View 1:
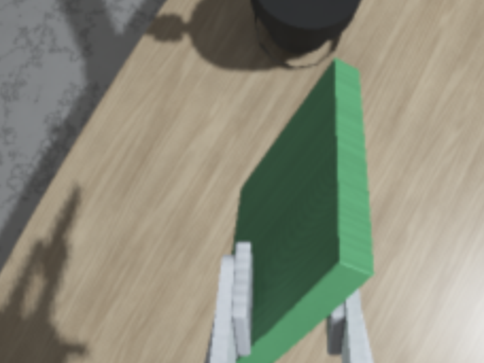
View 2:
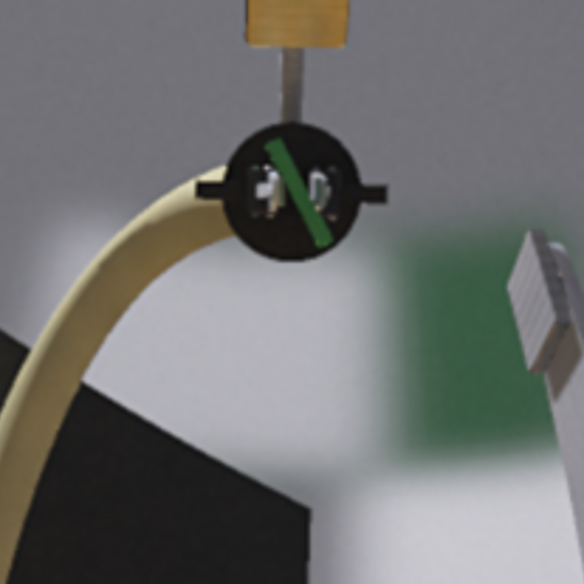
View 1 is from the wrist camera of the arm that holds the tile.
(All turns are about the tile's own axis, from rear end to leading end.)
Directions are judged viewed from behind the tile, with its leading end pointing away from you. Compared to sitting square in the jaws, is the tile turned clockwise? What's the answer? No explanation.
Yes
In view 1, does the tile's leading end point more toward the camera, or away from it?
Away
